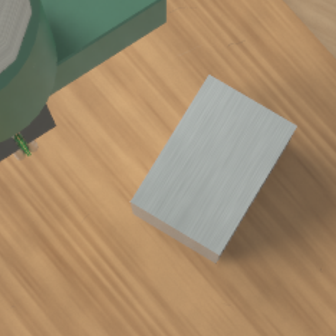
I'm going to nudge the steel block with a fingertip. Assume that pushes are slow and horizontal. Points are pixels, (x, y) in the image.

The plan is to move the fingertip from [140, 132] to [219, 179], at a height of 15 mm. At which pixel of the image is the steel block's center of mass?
[212, 171]

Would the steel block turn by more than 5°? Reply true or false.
false
